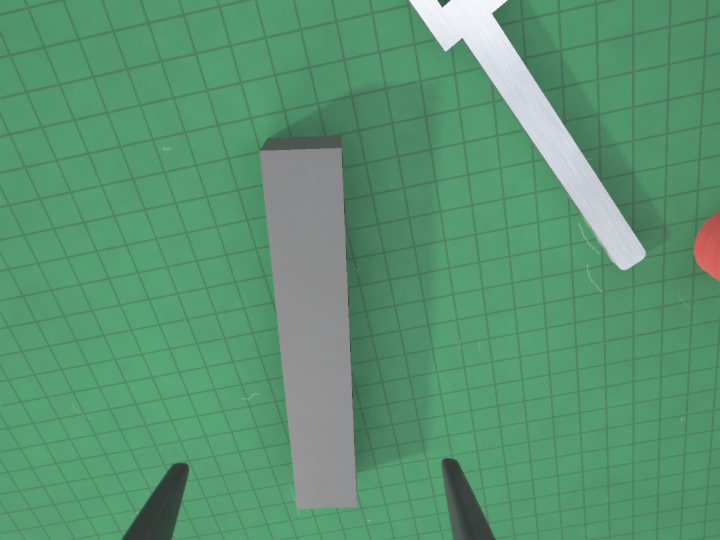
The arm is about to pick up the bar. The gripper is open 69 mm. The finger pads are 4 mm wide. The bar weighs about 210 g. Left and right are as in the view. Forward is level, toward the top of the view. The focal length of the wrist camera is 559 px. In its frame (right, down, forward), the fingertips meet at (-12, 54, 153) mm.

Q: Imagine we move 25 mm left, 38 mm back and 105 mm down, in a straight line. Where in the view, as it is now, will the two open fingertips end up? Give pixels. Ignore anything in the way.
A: (203, 363) and (349, 361)

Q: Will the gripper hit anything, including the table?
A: No.
